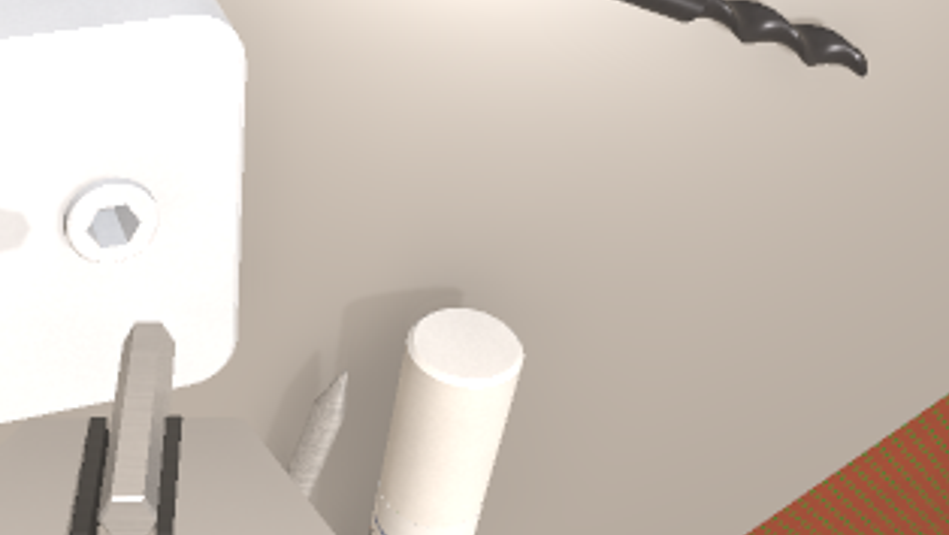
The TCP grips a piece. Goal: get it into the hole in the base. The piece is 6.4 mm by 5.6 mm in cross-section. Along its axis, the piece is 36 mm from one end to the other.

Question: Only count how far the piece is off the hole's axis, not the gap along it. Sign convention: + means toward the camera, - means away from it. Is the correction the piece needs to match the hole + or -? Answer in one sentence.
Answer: The correction is +.
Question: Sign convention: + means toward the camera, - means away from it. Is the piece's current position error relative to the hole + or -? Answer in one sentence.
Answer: The error is -.
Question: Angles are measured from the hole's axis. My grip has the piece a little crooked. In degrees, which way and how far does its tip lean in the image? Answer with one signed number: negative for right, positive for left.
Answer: -13.6°
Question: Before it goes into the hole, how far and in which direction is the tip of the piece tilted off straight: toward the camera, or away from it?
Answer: 17.5° away from the camera
